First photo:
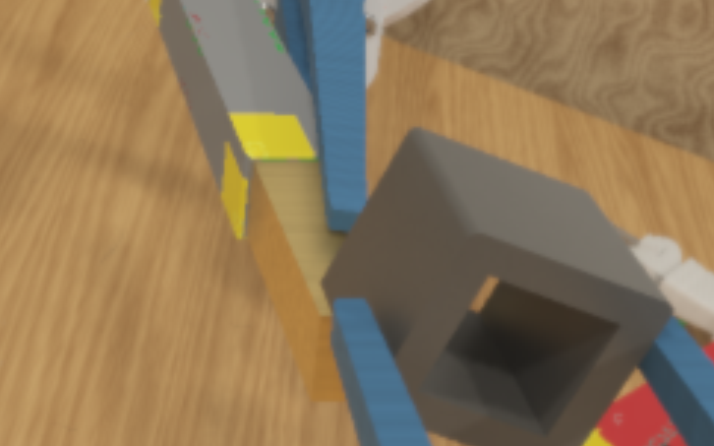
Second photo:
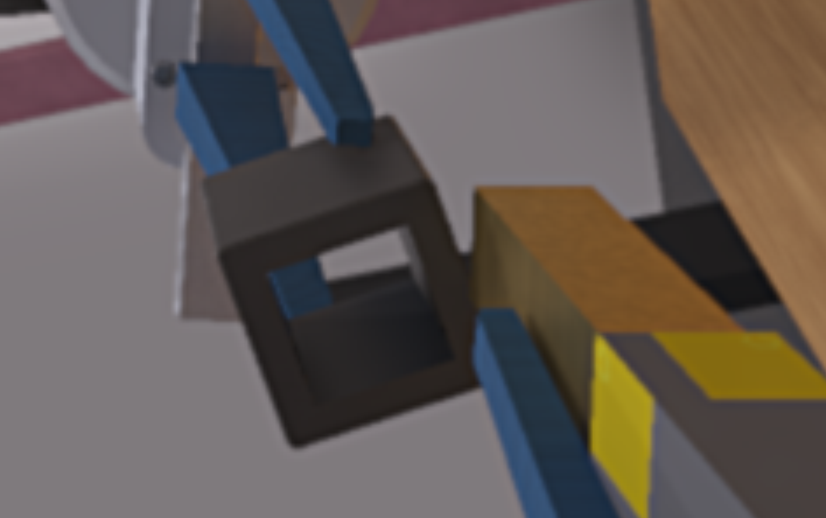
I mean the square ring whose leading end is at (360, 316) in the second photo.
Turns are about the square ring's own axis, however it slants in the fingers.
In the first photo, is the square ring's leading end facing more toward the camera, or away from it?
away
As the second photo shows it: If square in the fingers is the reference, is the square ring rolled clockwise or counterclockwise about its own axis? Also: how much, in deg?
counterclockwise, 23°
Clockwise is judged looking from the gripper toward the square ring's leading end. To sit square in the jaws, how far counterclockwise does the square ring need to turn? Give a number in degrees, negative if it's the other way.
23
